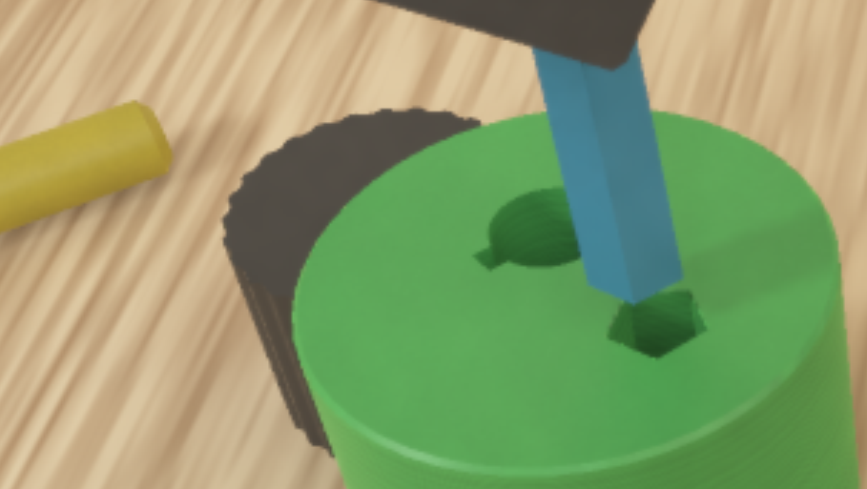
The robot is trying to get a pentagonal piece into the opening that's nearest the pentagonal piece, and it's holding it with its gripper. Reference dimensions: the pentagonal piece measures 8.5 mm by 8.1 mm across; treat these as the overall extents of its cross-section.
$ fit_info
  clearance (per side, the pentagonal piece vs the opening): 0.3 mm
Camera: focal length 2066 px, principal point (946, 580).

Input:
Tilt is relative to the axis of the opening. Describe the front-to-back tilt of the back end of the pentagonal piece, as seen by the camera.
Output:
Leaning away from the camera
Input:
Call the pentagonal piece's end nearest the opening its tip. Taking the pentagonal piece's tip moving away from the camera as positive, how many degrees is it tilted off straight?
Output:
-2°
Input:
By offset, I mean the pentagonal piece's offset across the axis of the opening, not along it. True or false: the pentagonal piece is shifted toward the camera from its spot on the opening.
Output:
False
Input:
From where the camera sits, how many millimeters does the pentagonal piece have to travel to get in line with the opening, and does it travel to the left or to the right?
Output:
1 mm, to the right
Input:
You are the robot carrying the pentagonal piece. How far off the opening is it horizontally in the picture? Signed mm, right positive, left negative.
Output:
-1 mm
